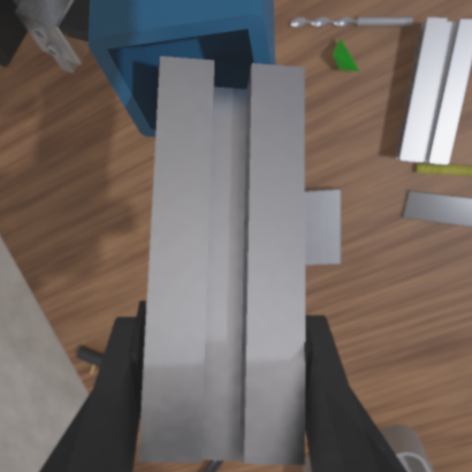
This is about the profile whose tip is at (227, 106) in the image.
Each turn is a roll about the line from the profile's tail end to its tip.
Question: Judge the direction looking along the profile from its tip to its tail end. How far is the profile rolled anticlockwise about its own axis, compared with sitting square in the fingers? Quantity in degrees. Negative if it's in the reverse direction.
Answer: 4
